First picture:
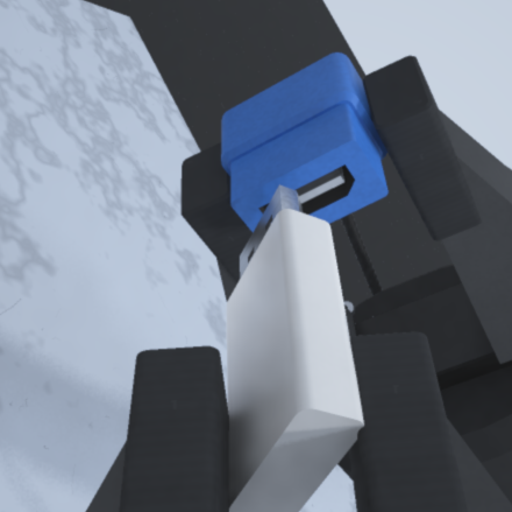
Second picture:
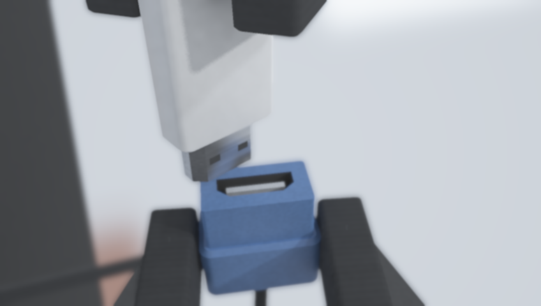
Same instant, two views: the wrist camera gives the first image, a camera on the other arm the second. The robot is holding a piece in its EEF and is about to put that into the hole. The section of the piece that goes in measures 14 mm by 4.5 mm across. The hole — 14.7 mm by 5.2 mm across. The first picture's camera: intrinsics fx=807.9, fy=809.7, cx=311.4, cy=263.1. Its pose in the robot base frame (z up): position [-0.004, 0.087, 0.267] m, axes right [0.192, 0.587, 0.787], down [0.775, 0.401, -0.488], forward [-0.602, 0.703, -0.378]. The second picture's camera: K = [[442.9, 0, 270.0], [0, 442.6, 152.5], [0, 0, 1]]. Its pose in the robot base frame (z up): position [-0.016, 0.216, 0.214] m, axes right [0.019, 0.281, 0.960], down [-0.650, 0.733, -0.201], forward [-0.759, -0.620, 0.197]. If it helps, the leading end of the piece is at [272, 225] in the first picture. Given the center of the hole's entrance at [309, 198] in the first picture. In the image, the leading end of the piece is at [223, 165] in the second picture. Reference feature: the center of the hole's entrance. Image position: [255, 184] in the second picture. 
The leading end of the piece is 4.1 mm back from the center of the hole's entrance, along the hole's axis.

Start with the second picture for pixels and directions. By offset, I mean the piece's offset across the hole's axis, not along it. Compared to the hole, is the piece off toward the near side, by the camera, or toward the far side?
Toward the far side, 1.4 mm.

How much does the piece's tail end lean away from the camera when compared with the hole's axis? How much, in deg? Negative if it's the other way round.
+1

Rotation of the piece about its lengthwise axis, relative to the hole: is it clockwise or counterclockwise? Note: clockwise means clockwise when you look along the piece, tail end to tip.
Counterclockwise

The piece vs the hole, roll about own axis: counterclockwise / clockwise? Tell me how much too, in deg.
34 deg counterclockwise

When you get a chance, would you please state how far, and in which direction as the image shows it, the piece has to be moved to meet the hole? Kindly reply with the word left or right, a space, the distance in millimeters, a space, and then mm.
right 5.7 mm

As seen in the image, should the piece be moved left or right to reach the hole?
Right
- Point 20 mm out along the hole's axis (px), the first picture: [320, 292]
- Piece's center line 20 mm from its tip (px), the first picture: [281, 322]
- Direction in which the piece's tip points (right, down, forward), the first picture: [-0.09, -0.64, 0.76]
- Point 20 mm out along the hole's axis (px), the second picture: [249, 92]
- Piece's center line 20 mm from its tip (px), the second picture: [215, 66]
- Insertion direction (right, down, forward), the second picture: [0.03, 0.79, 0.61]
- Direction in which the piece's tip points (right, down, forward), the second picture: [0.00, 0.81, 0.59]
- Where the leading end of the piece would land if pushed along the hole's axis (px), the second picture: [225, 182]
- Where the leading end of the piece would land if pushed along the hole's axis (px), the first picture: [271, 208]

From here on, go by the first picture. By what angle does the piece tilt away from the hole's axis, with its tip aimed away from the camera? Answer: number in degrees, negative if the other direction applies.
+2

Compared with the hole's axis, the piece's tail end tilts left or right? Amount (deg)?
1 deg right

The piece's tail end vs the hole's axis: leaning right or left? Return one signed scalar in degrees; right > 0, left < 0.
+1
